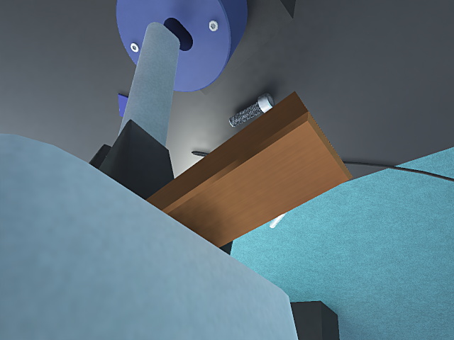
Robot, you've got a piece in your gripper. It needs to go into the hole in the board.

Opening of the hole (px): (178, 34)
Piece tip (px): (163, 37)
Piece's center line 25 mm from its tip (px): (156, 73)
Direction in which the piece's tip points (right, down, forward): [0.00, -0.87, 0.49]
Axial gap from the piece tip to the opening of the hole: 12.8 mm
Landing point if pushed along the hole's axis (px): (173, 30)

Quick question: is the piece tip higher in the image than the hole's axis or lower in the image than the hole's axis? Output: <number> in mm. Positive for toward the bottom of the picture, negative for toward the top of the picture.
-2.2

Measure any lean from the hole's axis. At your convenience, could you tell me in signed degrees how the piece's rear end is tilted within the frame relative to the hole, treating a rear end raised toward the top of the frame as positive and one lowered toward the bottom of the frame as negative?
-16°

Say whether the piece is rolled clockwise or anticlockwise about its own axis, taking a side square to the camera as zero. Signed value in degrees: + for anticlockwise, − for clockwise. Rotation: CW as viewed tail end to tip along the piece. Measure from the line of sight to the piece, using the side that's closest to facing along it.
-25

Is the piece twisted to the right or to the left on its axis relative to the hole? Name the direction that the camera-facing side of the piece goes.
Right

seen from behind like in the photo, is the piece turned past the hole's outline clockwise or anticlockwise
clockwise

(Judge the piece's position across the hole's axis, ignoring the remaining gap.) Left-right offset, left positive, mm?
2.2 mm

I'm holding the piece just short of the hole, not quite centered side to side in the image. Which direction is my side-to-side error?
Leftward.
